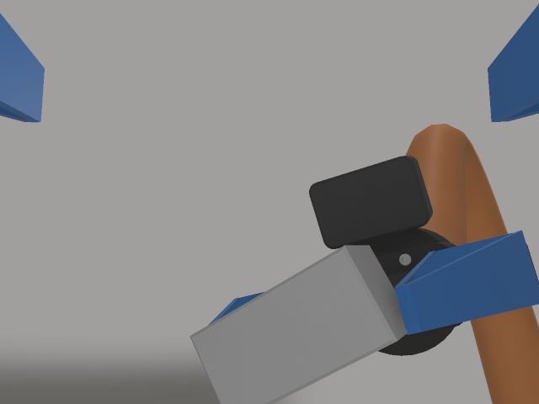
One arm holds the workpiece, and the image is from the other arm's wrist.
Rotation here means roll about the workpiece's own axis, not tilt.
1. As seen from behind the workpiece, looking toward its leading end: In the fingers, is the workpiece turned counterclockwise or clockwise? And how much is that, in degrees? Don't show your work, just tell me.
Clockwise, 15°

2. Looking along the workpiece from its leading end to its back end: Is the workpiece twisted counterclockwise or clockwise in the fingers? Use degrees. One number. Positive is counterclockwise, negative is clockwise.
15

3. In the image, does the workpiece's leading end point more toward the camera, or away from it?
Toward
